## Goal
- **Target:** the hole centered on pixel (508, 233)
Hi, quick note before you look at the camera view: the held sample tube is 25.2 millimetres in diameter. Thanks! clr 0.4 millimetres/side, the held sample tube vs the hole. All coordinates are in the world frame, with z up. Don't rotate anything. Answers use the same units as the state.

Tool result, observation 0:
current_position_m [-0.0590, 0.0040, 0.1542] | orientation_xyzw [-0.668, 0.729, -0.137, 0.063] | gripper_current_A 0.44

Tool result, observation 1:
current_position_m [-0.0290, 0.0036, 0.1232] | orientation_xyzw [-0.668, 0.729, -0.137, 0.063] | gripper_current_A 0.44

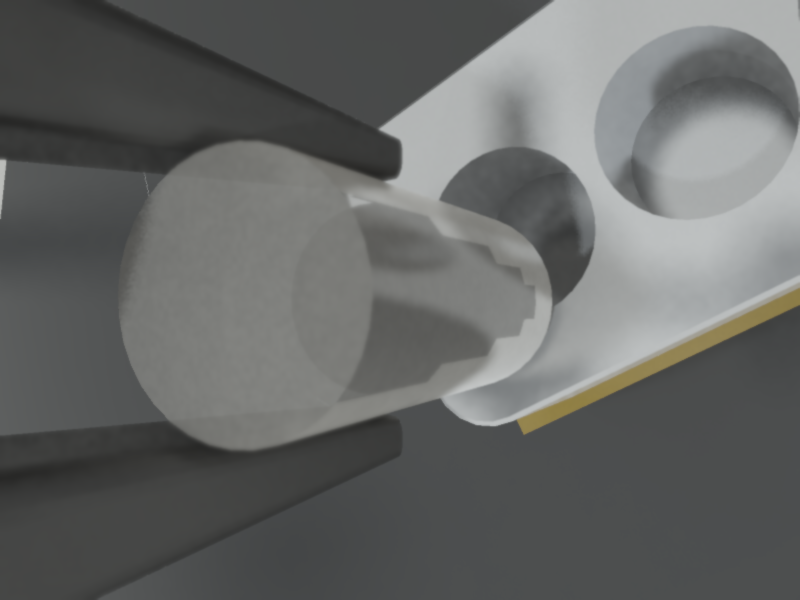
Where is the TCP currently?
[-0.0290, 0.0036, 0.1232]
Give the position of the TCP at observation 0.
[-0.0590, 0.0040, 0.1542]
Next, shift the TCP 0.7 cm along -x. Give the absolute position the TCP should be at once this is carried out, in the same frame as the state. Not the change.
[-0.0360, 0.0036, 0.1232]
